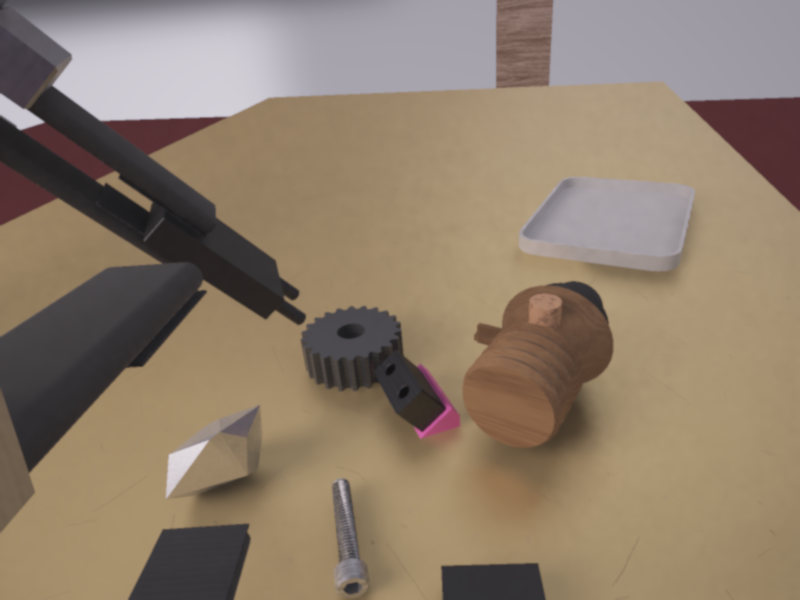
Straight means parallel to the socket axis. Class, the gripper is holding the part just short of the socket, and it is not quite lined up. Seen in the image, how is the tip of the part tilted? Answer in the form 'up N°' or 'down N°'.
up 3°
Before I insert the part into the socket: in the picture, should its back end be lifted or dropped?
Lifted
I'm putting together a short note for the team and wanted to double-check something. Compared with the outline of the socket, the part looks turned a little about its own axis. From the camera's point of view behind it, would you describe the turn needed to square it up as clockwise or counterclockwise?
Counterclockwise
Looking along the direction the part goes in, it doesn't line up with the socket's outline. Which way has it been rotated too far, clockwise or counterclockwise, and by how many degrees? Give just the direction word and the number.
clockwise 5
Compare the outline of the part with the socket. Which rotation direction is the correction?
Counterclockwise
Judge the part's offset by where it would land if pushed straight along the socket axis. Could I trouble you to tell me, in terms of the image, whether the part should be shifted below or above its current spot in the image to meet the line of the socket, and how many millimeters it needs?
Above, 1.0 mm
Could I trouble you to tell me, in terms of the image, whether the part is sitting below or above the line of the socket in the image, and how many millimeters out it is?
Below, 1.0 mm
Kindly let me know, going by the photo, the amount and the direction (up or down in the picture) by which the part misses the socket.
Down, 1.0 mm
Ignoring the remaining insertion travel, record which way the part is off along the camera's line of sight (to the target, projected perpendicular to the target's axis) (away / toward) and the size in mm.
Toward, 2.1 mm
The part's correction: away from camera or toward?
Away from the camera.
